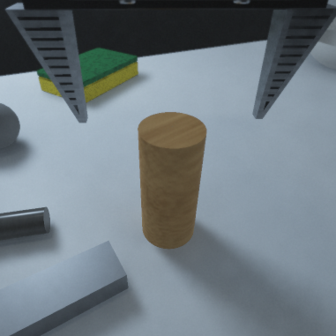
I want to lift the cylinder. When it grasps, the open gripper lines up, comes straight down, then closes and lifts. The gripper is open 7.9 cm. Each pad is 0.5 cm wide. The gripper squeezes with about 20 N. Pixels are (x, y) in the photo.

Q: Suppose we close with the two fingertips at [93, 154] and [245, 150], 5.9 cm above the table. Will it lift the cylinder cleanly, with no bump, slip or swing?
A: Yes
